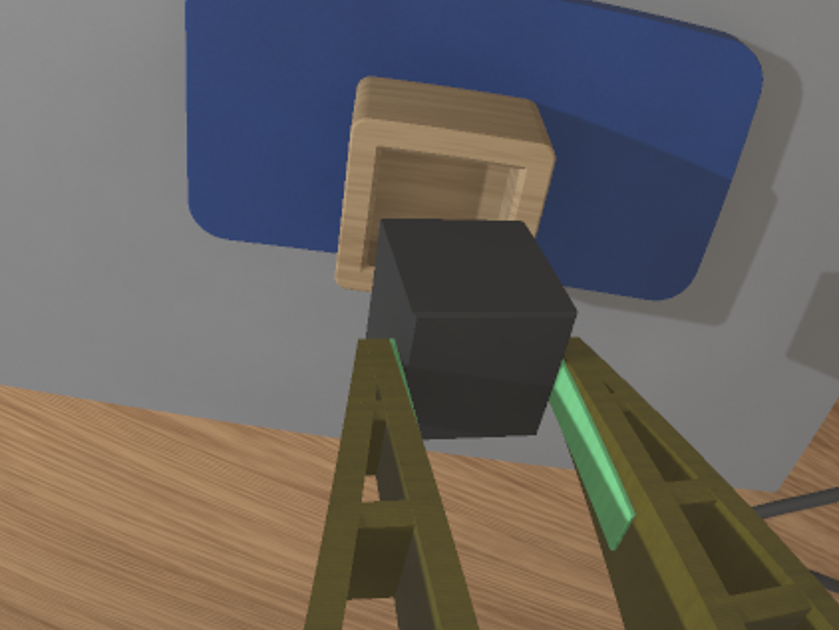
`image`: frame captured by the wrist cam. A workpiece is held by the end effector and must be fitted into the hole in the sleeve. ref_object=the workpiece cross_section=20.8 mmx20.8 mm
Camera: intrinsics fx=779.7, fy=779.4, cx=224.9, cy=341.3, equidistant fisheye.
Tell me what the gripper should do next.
Swing the workpiece's tail end 12.1 degrees to the left, pivoting on its leading end. Then guide it straight in.
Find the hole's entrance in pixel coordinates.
x=440, y=221
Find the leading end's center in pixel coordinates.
x=442, y=279
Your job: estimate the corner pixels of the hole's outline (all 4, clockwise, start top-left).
x=381, y=151, x=520, y=172, x=492, y=286, x=366, y=268
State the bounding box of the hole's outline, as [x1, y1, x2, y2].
[366, 151, 520, 286]
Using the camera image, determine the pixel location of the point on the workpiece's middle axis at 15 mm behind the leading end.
x=468, y=345
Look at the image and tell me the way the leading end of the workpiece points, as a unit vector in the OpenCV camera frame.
[-0.01, -0.63, 0.78]
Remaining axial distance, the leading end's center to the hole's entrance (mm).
16.7 mm
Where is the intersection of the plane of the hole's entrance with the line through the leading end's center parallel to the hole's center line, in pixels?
x=439, y=221
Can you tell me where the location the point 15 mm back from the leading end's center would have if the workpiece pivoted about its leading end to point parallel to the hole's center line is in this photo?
x=444, y=345
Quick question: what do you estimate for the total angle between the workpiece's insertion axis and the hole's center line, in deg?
12.1
